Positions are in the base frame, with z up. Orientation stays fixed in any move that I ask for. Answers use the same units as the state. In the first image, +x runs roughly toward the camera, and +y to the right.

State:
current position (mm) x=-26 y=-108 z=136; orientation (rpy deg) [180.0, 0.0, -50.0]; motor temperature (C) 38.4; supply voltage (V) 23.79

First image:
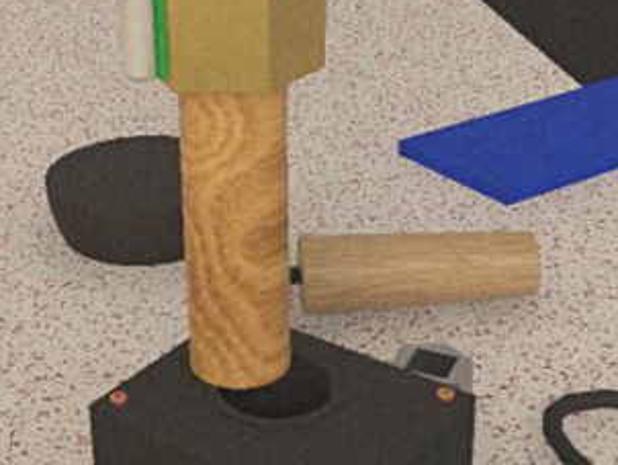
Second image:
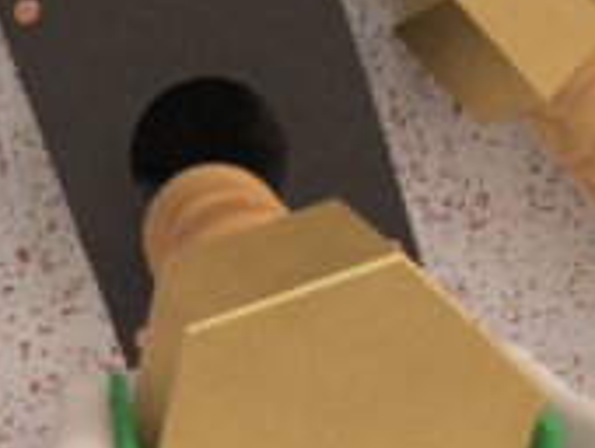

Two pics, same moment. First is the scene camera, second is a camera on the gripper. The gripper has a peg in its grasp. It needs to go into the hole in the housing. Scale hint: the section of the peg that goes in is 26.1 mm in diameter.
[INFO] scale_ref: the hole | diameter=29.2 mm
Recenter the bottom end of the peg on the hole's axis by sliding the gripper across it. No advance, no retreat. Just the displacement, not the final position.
x=11 y=9 z=0
